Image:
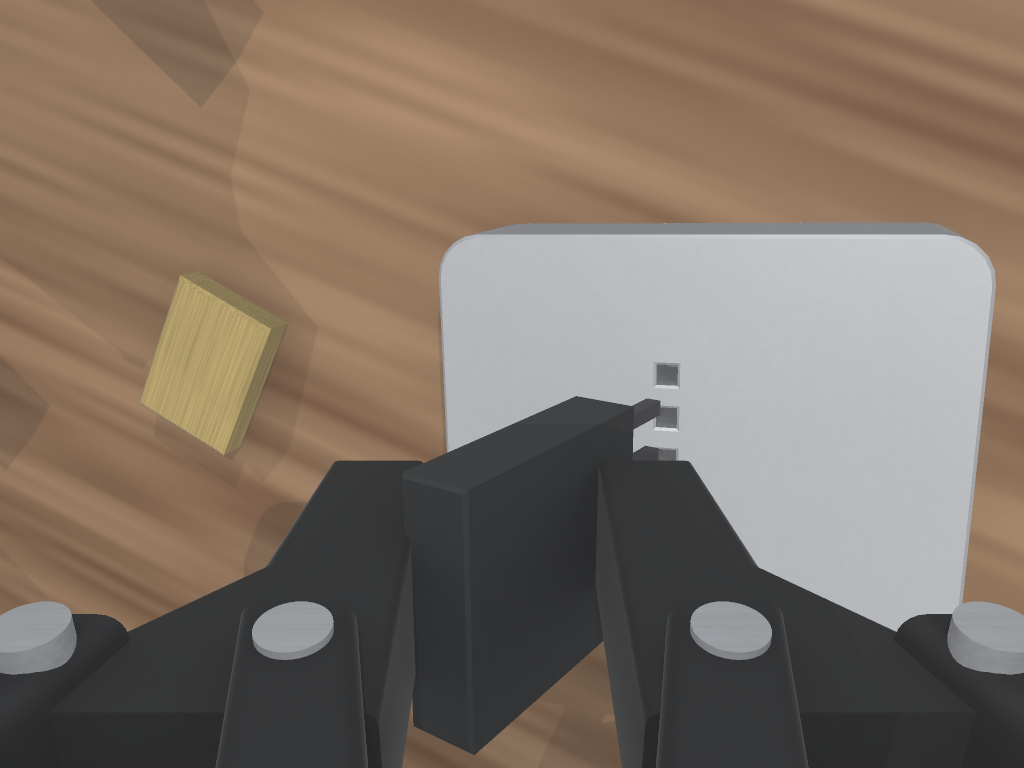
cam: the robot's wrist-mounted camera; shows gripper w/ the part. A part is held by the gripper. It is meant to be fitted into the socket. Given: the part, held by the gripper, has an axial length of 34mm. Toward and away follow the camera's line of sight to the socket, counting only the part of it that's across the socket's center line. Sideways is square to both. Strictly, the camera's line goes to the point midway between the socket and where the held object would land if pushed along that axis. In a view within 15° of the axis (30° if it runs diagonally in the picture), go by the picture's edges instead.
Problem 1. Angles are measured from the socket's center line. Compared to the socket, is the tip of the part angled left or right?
Right.
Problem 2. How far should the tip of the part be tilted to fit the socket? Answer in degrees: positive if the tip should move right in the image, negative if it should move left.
-16.3°
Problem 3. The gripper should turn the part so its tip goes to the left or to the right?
So the tip goes to the left.
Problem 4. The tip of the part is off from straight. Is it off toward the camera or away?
toward
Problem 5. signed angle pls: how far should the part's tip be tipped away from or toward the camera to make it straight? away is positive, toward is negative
+7.6°
